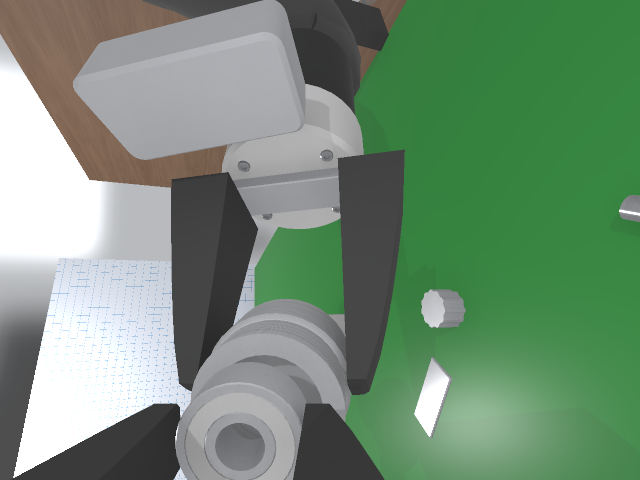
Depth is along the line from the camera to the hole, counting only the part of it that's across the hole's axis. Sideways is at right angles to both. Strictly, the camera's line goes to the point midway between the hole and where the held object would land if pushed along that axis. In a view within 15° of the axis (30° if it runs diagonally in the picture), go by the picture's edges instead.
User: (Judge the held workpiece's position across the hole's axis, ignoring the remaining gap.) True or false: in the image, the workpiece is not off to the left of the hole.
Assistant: False

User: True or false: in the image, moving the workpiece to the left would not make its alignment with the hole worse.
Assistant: False

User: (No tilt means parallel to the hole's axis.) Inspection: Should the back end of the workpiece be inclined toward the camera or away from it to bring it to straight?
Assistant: The back end should be inclined 2° away from the camera.

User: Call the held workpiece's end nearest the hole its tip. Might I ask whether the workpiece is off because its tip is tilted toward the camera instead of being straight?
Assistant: No

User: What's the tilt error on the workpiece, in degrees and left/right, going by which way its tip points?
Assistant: 3° left

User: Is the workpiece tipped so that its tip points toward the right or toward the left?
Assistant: Its tip points toward the left.
